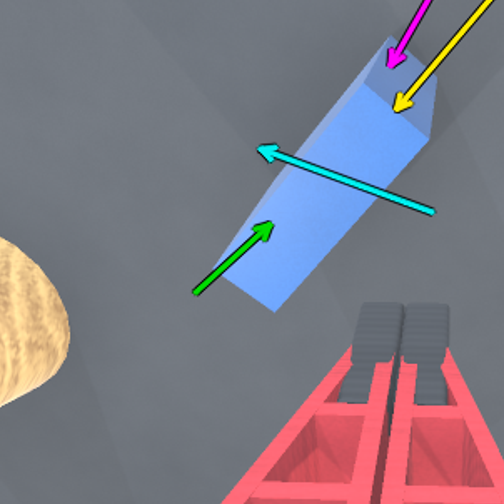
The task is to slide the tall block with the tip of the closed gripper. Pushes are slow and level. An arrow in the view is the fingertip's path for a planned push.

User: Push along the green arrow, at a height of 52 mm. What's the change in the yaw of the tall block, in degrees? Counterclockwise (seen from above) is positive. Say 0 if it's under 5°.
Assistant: 0
